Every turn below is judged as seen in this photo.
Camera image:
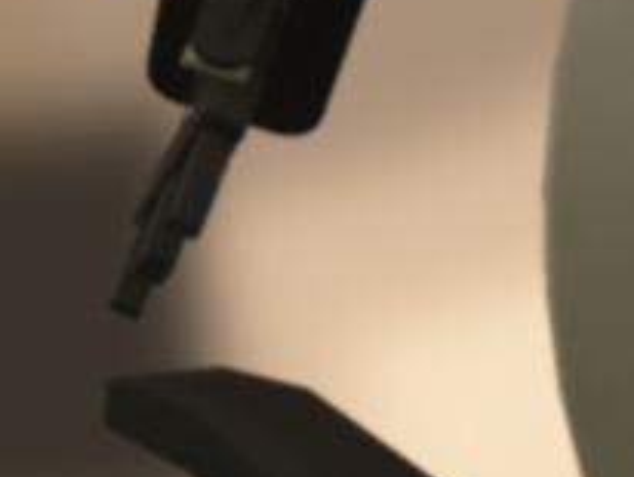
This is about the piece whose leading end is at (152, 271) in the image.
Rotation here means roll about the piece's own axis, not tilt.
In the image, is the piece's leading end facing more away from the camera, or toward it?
toward

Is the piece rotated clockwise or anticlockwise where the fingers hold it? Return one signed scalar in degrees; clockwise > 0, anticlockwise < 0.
14

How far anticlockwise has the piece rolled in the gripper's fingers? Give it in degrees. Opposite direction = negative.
-14
